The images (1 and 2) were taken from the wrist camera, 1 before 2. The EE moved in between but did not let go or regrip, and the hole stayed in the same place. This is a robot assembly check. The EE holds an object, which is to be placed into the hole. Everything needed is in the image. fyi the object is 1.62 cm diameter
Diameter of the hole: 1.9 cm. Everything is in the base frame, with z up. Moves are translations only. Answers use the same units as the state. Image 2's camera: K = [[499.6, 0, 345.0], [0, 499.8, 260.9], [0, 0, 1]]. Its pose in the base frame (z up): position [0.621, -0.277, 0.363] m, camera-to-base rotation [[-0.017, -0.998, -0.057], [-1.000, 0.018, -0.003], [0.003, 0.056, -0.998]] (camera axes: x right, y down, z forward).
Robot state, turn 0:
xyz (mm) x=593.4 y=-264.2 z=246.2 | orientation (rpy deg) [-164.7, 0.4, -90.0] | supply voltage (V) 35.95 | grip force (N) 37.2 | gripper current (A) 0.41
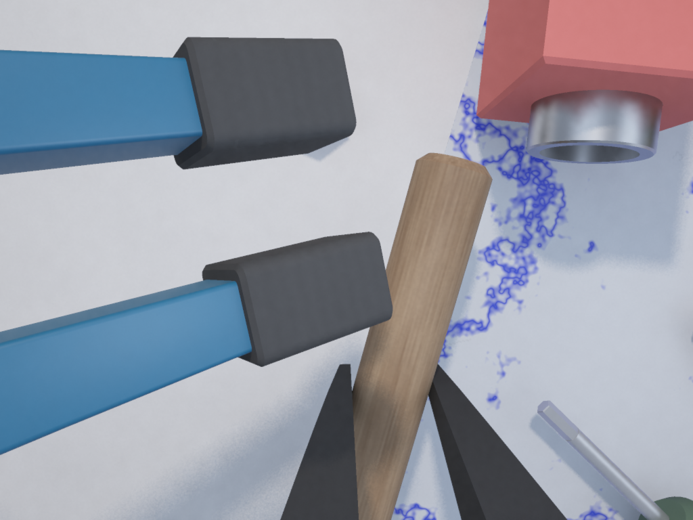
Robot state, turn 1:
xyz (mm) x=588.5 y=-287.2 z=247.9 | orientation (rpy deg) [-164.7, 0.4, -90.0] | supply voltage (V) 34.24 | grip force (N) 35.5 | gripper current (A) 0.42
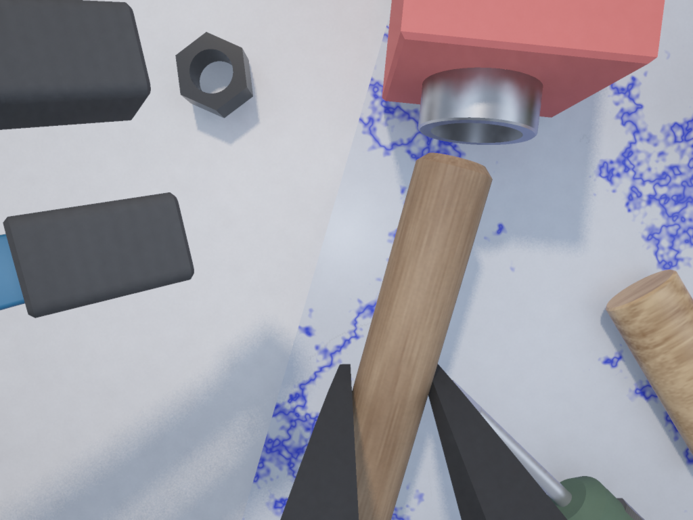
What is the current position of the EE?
x=588.5 y=-287.2 z=247.9
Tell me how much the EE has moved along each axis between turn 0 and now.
x=-4.9 y=-23.0 z=1.7
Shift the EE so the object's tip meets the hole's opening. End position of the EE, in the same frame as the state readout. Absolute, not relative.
x=594.5 y=-291.9 z=245.3
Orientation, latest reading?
[-164.7, 0.4, -90.0]
